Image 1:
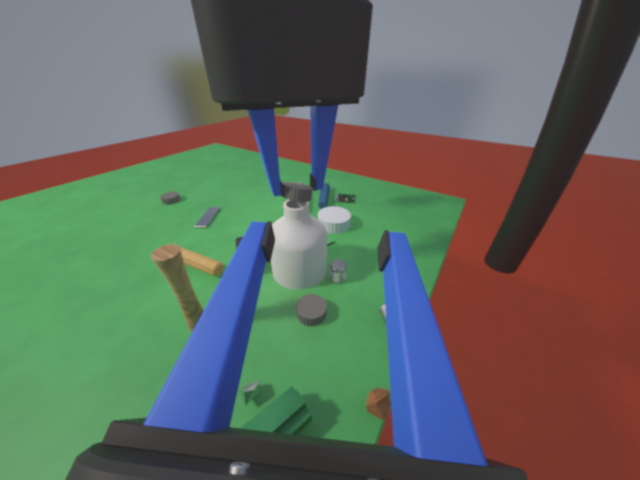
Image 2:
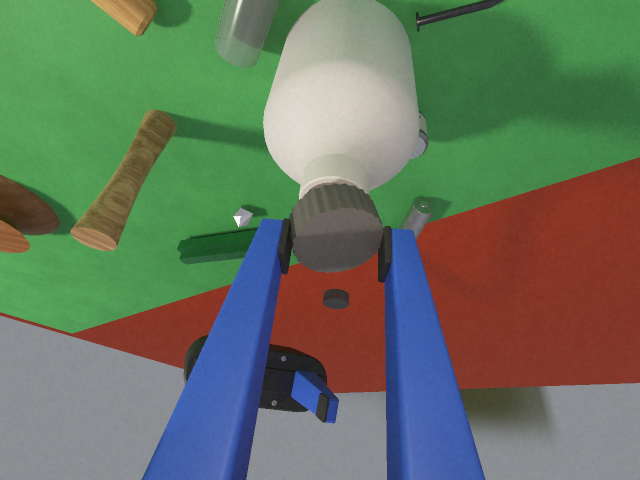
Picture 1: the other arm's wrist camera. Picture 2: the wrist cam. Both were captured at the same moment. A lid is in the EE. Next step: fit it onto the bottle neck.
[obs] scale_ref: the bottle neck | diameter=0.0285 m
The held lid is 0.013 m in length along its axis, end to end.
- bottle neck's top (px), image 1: (296, 203)
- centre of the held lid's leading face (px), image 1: (295, 197)
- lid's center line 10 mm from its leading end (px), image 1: (297, 188)
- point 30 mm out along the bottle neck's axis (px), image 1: (294, 178)
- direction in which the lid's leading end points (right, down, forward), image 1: [-0.17, 0.91, 0.37]
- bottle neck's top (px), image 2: (333, 202)
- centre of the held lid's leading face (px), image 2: (332, 218)
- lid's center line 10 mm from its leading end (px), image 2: (337, 237)
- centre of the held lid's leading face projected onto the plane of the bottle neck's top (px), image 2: (333, 203)
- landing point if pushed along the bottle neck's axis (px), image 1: (296, 203)
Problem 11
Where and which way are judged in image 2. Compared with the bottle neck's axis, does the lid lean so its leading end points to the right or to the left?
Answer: left
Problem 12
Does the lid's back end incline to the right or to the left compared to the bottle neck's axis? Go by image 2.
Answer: right
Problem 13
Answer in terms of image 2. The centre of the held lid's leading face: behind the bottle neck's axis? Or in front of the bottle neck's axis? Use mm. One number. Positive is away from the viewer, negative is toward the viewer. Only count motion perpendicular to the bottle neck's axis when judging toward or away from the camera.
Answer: 0
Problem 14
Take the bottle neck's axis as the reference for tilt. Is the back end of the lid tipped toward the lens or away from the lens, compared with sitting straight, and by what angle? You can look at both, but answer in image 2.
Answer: Toward the lens, 10°
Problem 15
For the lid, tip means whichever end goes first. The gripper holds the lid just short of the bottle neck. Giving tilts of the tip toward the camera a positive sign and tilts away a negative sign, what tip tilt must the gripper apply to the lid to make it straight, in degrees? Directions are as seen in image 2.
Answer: +10°
